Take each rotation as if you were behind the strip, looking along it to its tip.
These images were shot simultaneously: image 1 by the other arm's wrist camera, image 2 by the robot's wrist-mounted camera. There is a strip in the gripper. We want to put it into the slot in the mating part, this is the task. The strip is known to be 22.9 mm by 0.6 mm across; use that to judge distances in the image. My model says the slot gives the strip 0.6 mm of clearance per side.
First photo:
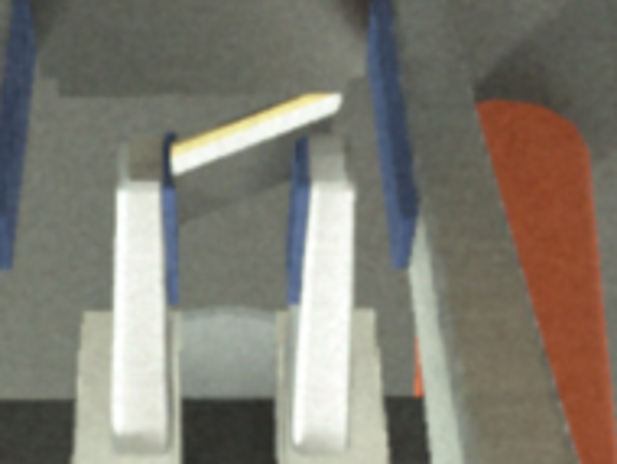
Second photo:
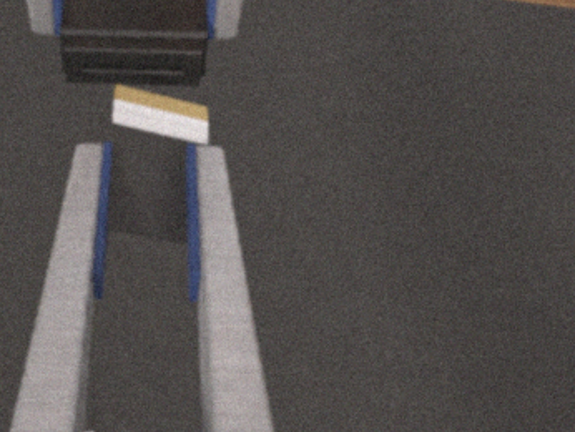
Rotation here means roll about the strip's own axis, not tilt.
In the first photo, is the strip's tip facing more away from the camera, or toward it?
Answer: Toward
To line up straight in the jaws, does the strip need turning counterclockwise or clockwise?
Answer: Counterclockwise
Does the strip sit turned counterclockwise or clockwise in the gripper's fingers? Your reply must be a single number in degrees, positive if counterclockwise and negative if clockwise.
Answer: -22
